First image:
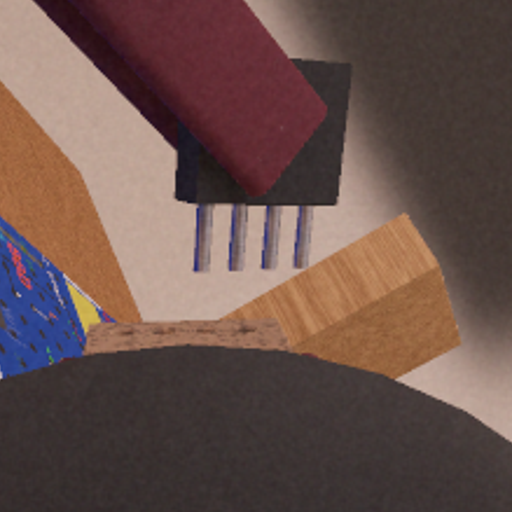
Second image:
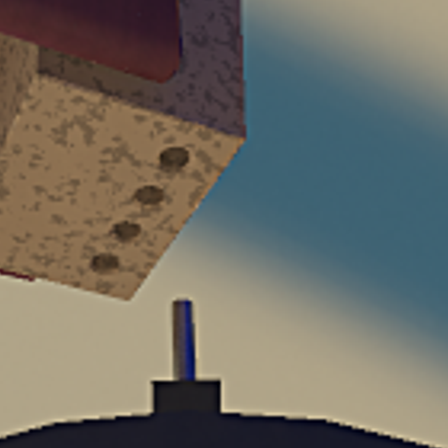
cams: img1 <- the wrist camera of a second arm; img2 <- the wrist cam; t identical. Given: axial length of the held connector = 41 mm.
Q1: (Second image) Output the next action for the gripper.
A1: Tilt the held connector's back end 5 degrees to the near side, pivoting on its leading end. Roll it 25 degrees clockwise, as seen from its back end. Shift the held connector 6.3 mm left and 19.0 mm to the near side. Then push it straight in.

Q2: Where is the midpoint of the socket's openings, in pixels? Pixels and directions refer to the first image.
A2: (183, 330)

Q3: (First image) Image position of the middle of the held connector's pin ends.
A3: (252, 269)

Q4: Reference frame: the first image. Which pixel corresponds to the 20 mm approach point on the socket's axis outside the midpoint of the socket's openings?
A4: (181, 227)

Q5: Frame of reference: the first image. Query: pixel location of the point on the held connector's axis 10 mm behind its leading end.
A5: (256, 220)

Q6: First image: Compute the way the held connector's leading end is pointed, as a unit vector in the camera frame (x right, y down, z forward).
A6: [-0.05, 0.95, 0.32]

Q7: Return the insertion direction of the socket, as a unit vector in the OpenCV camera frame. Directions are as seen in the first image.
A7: [0.02, 0.92, 0.38]

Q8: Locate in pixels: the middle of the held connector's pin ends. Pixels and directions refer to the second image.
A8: (182, 344)

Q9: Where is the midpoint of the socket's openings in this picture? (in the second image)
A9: (138, 216)

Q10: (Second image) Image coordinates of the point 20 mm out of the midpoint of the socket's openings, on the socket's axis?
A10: (136, 340)

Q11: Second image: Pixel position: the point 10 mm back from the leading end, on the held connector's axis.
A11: (185, 406)

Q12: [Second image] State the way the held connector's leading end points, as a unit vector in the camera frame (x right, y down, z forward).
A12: [-0.03, -0.94, 0.33]

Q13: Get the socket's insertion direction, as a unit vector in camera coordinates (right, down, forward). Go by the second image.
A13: [0.00, -0.91, 0.42]

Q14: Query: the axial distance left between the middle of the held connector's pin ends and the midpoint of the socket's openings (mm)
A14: 8.4

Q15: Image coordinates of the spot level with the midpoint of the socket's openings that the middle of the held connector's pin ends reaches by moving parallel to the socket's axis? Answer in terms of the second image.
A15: (182, 297)

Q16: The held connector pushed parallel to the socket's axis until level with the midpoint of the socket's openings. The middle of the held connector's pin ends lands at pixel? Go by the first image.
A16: (251, 308)

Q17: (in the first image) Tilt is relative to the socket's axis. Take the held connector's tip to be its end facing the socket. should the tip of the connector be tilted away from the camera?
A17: yes

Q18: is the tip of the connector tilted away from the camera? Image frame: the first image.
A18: no
